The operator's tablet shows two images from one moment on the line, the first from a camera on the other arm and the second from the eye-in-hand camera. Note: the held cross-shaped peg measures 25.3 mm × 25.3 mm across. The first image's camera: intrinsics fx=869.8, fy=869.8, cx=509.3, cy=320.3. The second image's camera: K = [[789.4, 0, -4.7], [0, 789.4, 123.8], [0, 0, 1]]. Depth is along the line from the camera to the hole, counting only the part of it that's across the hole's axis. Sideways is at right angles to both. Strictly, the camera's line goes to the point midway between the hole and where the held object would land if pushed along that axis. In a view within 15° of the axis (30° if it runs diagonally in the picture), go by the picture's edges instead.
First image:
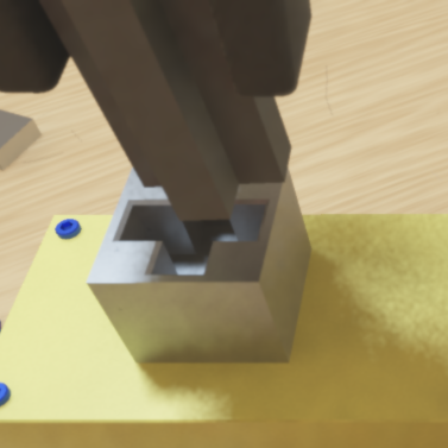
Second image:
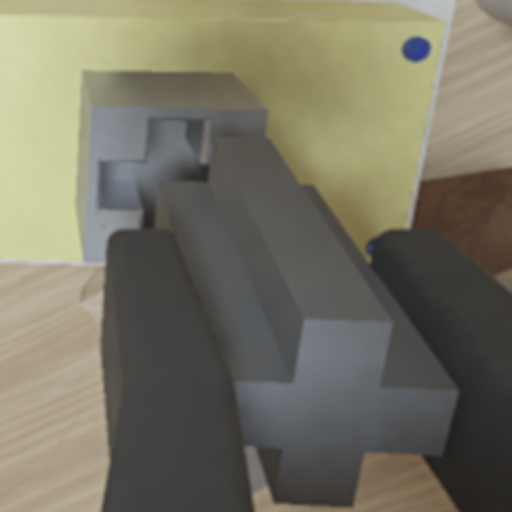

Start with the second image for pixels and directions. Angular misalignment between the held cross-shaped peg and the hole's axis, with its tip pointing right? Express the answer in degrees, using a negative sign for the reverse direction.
3
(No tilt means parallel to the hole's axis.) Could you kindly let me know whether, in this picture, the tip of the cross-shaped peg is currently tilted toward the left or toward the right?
The tip is tilted toward the right.
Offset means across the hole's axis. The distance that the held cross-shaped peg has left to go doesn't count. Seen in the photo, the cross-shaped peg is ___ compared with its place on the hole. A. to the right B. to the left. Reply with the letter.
A
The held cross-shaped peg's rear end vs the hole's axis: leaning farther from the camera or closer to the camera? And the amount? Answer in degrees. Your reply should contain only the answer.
farther, 1°
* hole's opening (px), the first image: (192, 219)
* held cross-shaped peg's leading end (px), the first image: (219, 167)
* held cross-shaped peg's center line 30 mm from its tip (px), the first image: (155, 25)
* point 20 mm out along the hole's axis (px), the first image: (157, 137)
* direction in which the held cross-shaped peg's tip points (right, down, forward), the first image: [0.05, 0.58, 0.82]
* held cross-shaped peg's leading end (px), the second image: (232, 206)
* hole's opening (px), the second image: (172, 189)
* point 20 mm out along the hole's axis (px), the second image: (195, 240)
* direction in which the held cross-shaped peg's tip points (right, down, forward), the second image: [0.07, -0.36, 0.93]
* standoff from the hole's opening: 11.4 mm
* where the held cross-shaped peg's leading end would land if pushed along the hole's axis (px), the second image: (216, 180)
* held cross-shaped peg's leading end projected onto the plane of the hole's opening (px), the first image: (235, 212)
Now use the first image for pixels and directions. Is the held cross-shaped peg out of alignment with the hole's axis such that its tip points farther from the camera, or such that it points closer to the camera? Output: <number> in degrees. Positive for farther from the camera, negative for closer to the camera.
1
